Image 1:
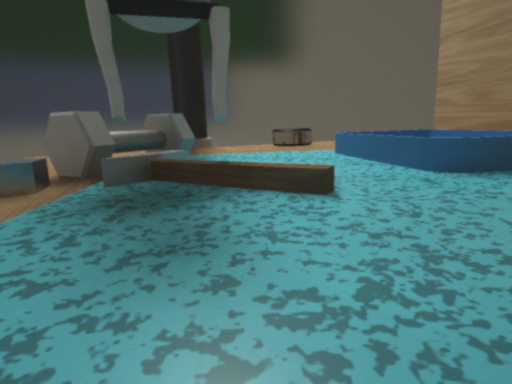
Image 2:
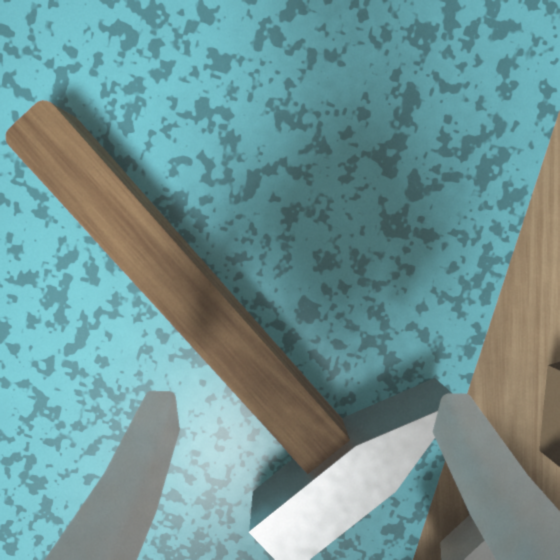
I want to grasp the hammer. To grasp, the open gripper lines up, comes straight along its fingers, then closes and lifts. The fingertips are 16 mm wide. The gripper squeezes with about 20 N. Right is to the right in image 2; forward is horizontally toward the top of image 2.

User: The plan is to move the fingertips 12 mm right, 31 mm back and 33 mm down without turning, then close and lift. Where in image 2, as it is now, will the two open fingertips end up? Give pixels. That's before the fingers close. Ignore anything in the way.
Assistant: (235, 453) and (430, 454)

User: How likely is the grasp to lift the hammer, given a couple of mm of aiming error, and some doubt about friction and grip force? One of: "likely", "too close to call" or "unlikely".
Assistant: too close to call
